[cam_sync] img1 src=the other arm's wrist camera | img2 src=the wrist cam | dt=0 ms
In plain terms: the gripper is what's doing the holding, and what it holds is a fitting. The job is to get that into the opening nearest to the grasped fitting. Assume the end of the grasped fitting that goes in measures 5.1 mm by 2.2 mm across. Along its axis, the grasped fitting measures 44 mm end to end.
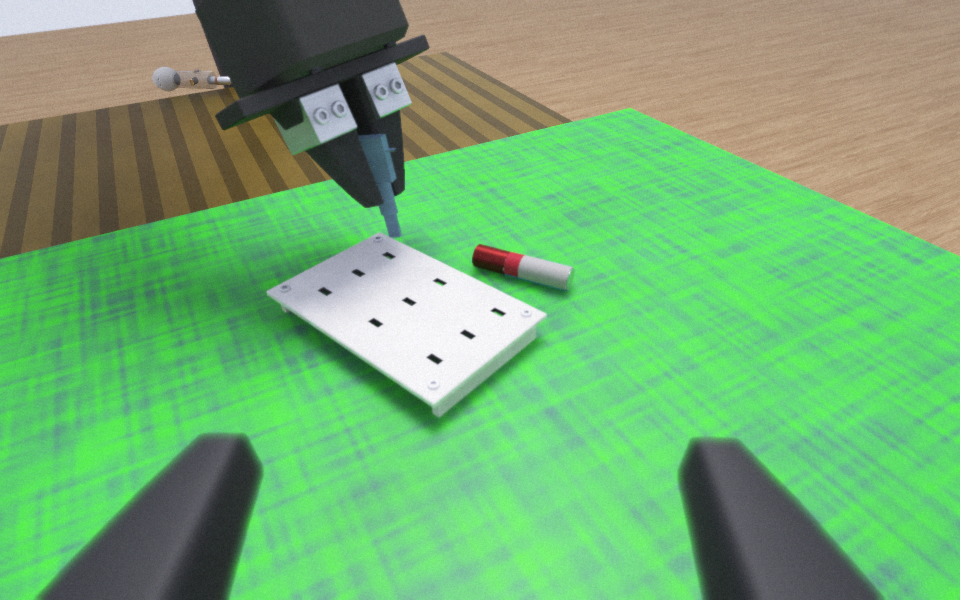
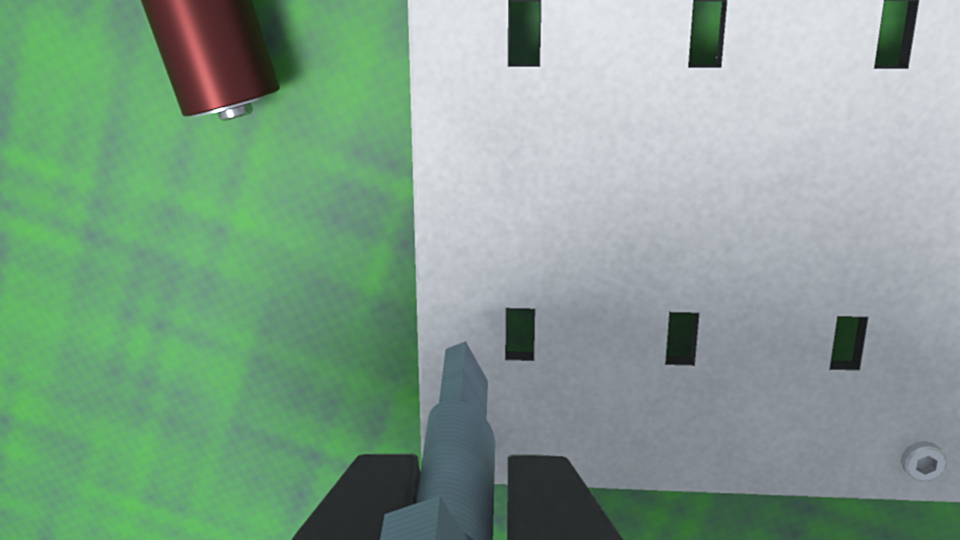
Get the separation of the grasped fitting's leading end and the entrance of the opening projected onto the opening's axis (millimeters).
7.4 mm
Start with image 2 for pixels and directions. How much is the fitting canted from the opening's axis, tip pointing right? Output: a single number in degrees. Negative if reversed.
-3
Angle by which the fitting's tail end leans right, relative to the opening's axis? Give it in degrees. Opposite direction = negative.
3
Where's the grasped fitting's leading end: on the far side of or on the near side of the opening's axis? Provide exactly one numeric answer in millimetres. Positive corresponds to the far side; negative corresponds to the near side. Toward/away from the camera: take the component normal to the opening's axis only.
0.6
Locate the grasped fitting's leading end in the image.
[467, 363]
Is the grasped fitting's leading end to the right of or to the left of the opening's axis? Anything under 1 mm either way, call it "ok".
Left
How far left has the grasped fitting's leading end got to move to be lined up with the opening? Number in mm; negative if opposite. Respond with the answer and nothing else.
-4.9
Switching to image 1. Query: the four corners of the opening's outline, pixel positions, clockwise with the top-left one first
[381, 254], [386, 252], [396, 256], [390, 259]
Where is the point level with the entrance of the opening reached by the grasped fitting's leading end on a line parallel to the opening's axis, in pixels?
[397, 250]
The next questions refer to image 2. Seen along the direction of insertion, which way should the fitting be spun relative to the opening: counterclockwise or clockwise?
It should be spun clockwise.
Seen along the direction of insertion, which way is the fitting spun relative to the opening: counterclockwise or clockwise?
It's spun counterclockwise.
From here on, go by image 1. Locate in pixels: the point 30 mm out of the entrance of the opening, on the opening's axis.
[380, 192]
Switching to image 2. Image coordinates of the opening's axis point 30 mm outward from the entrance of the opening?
[508, 500]
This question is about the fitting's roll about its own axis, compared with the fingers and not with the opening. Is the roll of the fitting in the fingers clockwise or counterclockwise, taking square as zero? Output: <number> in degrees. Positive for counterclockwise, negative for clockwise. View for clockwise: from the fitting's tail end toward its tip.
24
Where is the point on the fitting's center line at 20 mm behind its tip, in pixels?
[455, 510]
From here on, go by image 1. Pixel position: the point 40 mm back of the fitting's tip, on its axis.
[371, 145]
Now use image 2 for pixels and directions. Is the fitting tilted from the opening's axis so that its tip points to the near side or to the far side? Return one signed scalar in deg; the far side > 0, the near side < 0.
-8
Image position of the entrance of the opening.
[520, 334]
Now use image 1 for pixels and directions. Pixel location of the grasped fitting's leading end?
[395, 236]
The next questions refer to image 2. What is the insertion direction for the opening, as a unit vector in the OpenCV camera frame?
[0.07, -0.33, 0.94]
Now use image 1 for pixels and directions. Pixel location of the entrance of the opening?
[388, 255]
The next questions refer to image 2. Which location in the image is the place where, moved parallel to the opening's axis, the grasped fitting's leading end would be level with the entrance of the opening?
[473, 333]
